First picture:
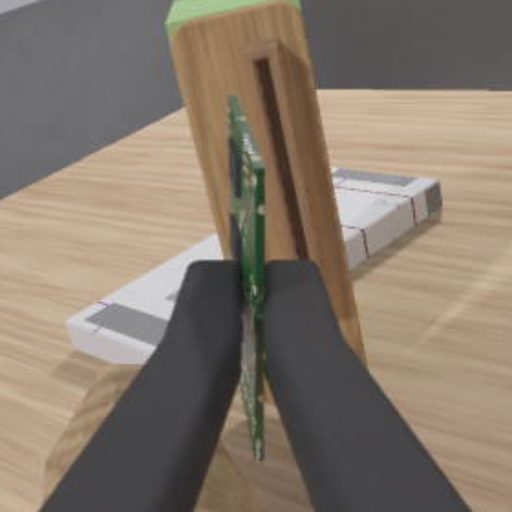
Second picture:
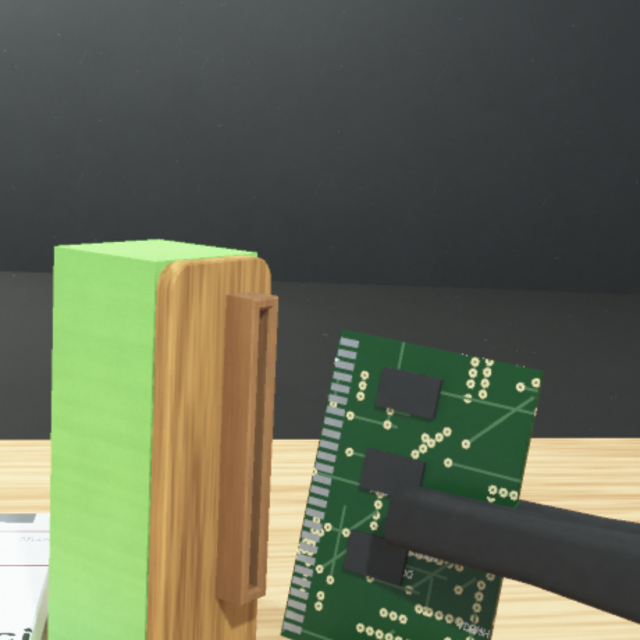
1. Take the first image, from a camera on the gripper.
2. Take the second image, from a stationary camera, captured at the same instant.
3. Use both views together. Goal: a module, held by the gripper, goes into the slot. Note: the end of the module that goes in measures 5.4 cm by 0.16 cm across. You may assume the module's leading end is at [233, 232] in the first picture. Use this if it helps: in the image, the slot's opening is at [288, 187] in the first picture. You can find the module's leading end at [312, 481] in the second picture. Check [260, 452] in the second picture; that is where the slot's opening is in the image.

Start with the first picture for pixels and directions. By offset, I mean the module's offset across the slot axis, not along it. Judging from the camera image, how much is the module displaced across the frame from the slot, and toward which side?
11.6 mm toward the left

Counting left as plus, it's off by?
11.6 mm

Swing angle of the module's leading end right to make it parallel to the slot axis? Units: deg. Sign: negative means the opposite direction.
7

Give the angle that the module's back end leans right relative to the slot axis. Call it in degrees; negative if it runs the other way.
7

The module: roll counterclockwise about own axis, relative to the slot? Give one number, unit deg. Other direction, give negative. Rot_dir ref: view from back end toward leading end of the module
-12

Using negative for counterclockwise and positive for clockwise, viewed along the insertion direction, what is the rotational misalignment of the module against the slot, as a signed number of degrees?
+12°

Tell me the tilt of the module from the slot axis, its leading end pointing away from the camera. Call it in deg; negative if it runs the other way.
-2

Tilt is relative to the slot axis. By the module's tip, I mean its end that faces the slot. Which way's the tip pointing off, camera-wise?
Toward the camera.

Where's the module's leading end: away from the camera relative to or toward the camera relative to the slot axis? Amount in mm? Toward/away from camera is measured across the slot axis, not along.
0.6 mm away

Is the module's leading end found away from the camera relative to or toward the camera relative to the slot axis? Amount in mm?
0.6 mm away
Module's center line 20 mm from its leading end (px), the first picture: [246, 278]
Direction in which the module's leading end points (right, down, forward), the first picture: [-0.12, -0.48, 0.87]
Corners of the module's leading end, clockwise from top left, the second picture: [339, 333], [344, 333], [285, 630], [280, 631]
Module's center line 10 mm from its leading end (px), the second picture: [362, 495]
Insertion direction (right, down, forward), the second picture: [-0.80, -0.12, 0.59]
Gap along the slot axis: 21.7 mm
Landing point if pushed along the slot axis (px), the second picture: [220, 456]
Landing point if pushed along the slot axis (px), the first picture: [234, 192]

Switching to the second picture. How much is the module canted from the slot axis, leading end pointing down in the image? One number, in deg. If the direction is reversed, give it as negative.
-1
